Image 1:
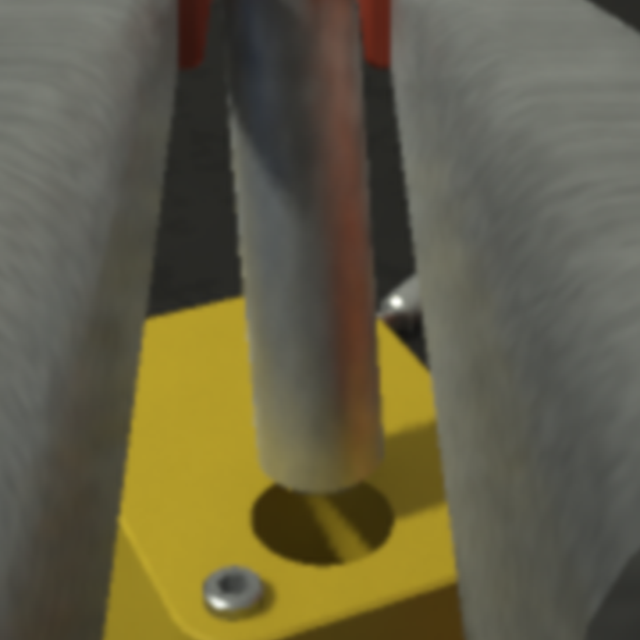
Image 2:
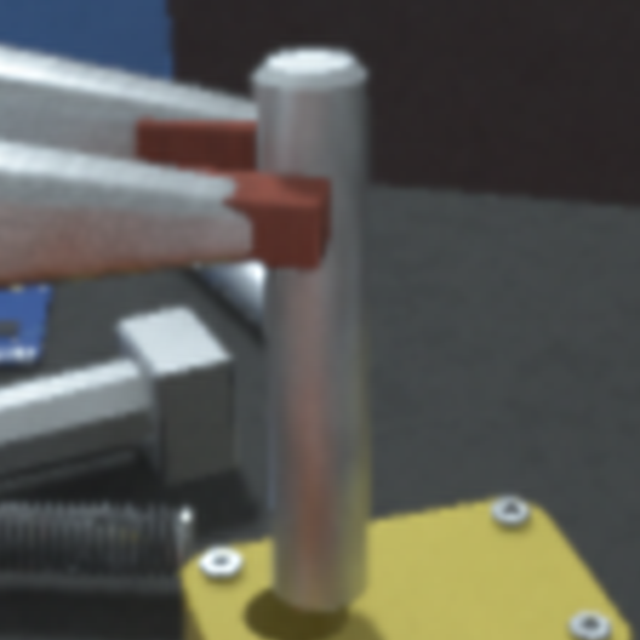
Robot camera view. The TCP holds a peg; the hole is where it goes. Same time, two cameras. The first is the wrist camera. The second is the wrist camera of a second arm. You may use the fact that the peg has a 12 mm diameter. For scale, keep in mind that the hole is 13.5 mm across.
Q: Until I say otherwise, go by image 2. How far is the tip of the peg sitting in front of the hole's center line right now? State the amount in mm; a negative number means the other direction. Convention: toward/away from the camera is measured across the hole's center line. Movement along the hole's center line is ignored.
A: 0.5

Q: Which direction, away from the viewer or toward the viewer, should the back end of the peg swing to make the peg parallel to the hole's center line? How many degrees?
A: Toward, 3.8°
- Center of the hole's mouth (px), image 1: (322, 517)
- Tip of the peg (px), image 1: (322, 465)
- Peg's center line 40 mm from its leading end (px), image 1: (294, 74)
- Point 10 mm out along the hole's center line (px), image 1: (322, 424)
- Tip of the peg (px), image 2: (320, 593)
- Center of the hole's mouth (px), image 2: (296, 613)
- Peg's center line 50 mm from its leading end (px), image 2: (314, 208)
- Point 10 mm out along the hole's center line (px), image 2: (294, 547)
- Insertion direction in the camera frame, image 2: [0.07, 0.80, 0.60]
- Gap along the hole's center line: 3.4 mm
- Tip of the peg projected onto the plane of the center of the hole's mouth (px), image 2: (321, 615)
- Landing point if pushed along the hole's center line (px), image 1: (321, 495)
